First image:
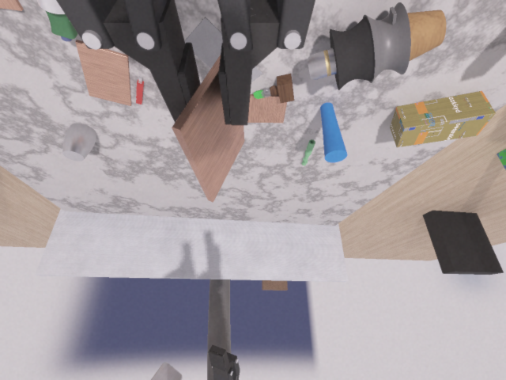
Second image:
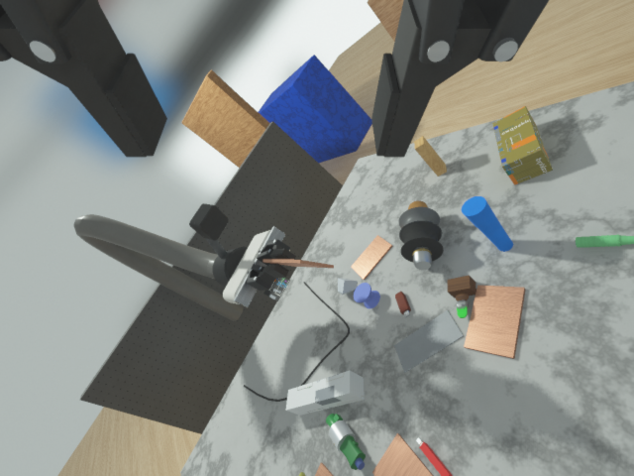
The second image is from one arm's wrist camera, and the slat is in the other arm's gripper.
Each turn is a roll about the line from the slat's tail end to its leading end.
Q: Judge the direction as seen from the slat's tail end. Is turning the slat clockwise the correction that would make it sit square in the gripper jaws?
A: No
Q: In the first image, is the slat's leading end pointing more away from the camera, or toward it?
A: Away
